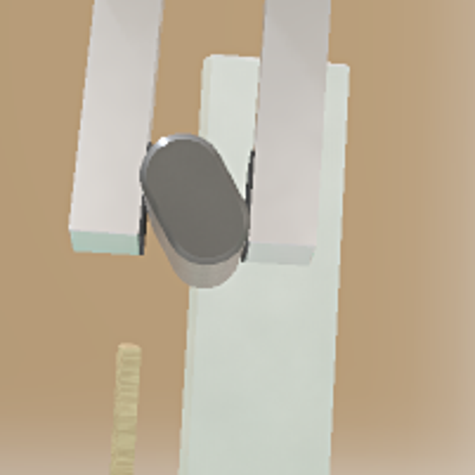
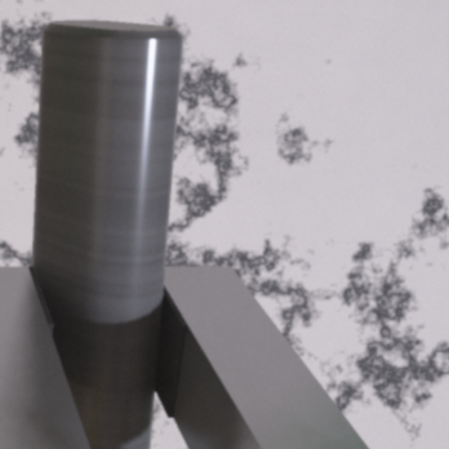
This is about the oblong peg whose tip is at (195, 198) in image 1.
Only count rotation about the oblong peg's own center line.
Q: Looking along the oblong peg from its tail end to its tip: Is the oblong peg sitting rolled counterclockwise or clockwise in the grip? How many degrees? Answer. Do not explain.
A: Clockwise, 32°
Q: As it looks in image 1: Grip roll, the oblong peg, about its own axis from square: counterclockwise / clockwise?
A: Counterclockwise
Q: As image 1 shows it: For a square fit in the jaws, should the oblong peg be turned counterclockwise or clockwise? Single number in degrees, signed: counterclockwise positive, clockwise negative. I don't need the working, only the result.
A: -32
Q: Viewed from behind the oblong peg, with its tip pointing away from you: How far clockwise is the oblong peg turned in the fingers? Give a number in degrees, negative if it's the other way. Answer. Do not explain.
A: 32
